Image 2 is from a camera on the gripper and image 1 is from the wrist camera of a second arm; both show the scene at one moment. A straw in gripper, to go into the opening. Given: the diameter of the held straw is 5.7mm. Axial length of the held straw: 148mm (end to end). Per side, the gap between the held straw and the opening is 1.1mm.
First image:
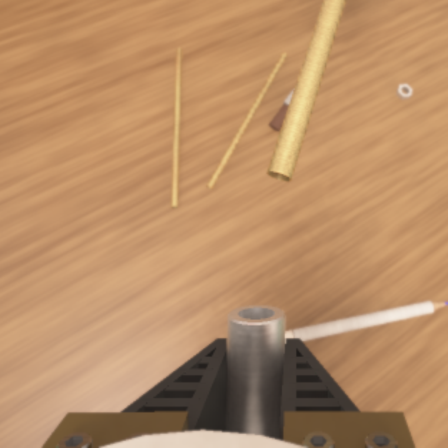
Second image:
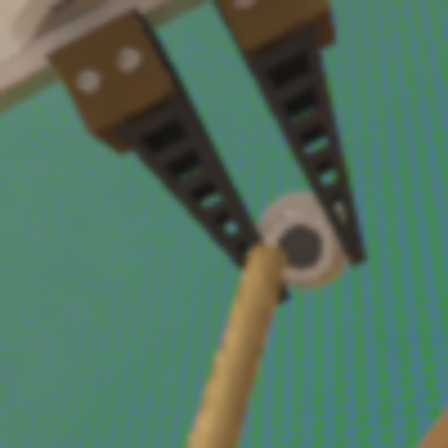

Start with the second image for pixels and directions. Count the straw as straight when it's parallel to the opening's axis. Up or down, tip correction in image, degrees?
Down 24°
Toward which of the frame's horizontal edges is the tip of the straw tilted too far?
Toward the top edge
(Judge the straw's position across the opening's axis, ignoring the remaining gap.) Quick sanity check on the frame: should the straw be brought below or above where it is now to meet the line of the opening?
Above
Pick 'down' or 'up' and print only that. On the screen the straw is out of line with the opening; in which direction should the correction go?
up
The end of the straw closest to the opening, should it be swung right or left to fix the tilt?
It should be swung left.
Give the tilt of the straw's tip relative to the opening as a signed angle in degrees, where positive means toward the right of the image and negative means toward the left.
+6°
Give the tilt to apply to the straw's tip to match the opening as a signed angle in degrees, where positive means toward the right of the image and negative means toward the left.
-6°
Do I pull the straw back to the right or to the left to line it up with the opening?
right
